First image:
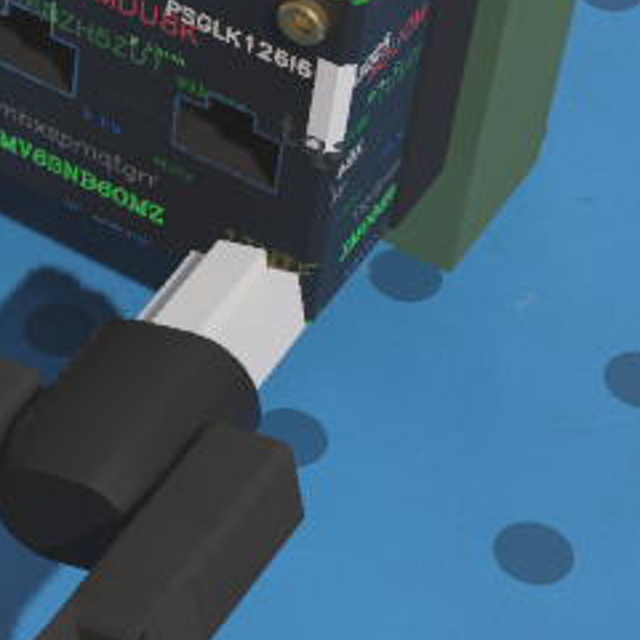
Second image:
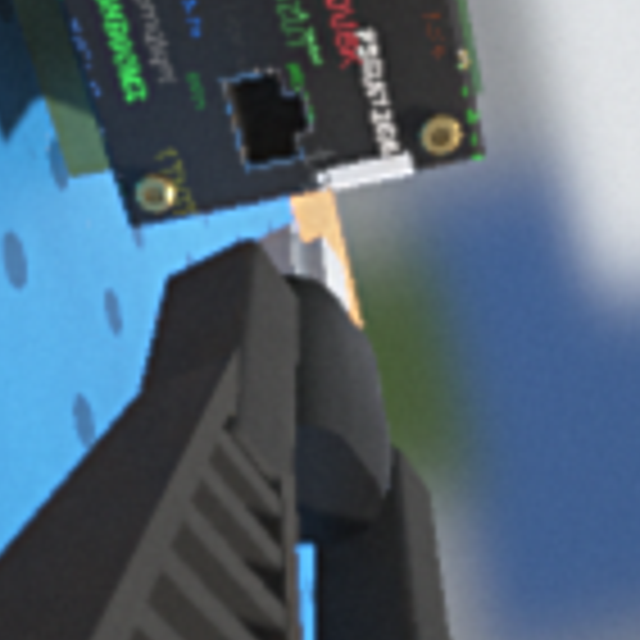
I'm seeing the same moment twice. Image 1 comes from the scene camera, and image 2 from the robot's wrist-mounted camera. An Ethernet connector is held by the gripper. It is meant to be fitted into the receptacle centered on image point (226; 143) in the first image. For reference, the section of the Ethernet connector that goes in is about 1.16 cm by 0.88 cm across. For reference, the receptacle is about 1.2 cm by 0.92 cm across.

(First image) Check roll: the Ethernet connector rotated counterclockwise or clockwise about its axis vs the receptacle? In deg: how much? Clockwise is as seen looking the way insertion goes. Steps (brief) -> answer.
Across its tip, its midline runs from [198, 275] to [302, 299]
Matched to the receptacle, that would run from [198, 263] to [302, 311]
So it's rolled about 16° counterclockwise
Final answer: 16° counterclockwise
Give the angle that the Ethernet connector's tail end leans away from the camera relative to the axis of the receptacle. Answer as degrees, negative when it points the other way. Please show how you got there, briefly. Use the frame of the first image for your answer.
Tip at [250, 287]
30 mm back along its center line: [100, 474]
If it were straight, that would be at [89, 480]
The difference has a component of 10.8 px toward the camera
At about 5.94 px/mm, that's 10.8 / 5.94 = 1.8 mm
Its tail end leans asin(1.8 / 30) = 3° that way, so its tip points away from the camera
Final answer: -3
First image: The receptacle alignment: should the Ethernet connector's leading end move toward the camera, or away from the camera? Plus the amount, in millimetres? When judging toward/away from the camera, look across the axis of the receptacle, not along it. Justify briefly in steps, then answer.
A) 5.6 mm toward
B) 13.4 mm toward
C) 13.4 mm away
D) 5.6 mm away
The first image: tip at [250, 287], receptacle at [226, 143]
The second image: tip at [290, 270], receptacle at [262, 120]
Let g be the gap along the axis, d the offset away from the first image's camera, and s the offset to the right in the first image
s ≈ 11.1 mm
In the first image it looks 9.3 mm out along the axis: 0.77 g + 0.64 d - 0.01 s = 9.3
In the second image it looks 5.6 mm across the axis (right is positive): -1.0 d = 5.6
Solving: g = 16.9 mm, d = -5.6 mm
Final answer: D
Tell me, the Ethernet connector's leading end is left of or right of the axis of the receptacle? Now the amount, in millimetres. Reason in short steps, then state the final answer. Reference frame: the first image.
Tip at [250, 287], receptacle at [226, 143]
Gap along the axis ≈ 17.0 mm
Pushed straight in, it lands at [334, 185]
Its miss has a component of 109.1 px right
Scale that way ≈ 9.79 px/mm
Offset = 109.1 / 9.79 = 11.1 mm
Final answer: 11.1 mm right
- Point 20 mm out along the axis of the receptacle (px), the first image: [125, 259]
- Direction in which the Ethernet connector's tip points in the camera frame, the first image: [0.58, -0.57, 0.58]
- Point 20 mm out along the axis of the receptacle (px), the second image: [253, 189]
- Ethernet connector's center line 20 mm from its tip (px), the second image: [298, 373]
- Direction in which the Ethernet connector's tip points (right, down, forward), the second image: [-0.11, -0.34, 0.93]
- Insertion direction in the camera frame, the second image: [-0.05, -0.32, 0.95]
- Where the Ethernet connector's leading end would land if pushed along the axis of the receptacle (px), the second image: [294, 204]
